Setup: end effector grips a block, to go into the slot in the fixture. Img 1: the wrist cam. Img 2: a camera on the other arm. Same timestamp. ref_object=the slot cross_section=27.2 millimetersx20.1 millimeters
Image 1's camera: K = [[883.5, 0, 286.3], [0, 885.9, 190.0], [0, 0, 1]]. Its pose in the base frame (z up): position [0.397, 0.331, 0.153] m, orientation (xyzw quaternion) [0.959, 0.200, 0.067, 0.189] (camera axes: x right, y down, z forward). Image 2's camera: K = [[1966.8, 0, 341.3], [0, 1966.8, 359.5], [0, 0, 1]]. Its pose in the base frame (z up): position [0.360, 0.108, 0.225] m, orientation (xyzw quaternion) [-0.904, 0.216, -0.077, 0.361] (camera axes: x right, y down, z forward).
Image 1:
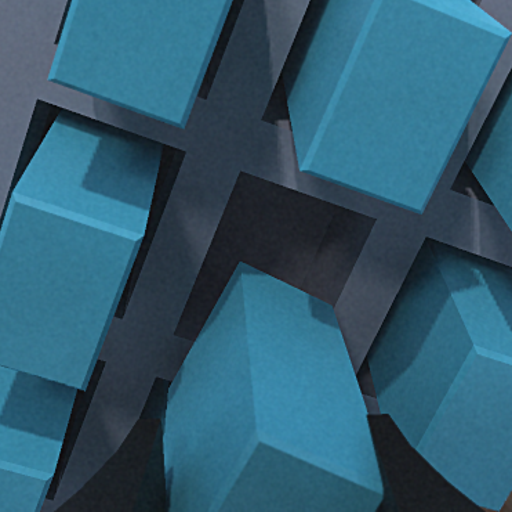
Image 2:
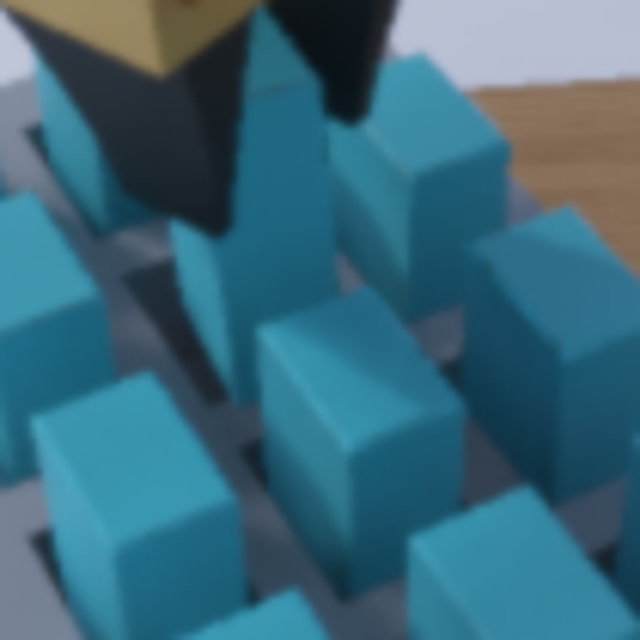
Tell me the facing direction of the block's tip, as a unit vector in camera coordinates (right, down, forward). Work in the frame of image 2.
[0.08, 0.75, 0.66]
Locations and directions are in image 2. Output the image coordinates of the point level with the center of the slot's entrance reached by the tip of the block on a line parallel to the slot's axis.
(267, 358)
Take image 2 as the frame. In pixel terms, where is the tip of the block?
(265, 342)
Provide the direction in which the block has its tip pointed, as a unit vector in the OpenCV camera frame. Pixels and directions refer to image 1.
[-0.09, -0.28, 0.96]
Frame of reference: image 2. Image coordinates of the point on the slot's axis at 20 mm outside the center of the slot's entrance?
(222, 198)
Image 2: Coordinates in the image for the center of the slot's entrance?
(232, 312)
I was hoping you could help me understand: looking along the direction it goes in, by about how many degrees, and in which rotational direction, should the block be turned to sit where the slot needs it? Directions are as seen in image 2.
7° counterclockwise
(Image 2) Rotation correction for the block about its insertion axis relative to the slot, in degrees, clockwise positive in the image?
-7
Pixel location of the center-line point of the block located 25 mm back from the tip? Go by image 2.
(242, 182)
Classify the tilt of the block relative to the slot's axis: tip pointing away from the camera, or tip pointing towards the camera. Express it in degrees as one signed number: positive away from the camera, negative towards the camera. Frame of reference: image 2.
-6
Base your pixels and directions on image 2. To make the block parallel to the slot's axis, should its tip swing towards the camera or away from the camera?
away
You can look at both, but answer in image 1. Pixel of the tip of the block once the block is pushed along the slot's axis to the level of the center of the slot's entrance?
(249, 334)
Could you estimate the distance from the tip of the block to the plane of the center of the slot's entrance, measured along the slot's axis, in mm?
3 mm
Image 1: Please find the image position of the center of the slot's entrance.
(272, 278)
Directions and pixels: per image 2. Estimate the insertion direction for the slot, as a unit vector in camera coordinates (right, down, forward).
[0.02, 0.69, 0.73]
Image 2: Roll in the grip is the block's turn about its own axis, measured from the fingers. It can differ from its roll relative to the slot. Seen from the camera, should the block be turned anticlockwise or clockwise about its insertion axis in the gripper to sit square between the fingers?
Anticlockwise
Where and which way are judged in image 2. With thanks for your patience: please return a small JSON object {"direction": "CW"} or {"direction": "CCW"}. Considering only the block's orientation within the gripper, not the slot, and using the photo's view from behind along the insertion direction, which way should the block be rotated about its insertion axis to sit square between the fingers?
{"direction": "CCW"}
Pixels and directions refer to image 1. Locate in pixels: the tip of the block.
(249, 345)
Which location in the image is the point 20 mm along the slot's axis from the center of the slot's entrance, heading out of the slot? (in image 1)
(279, 358)
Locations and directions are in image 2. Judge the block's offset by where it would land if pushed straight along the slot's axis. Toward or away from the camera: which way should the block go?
Away from the camera
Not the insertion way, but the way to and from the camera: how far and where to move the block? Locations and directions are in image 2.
9 mm farther from the camera
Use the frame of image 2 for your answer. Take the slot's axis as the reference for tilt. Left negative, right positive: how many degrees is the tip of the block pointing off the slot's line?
3°
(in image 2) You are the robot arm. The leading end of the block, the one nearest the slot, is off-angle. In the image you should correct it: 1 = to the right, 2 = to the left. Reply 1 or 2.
2
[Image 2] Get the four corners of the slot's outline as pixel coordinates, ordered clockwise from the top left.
(119, 275), (253, 224), (349, 350), (208, 408)
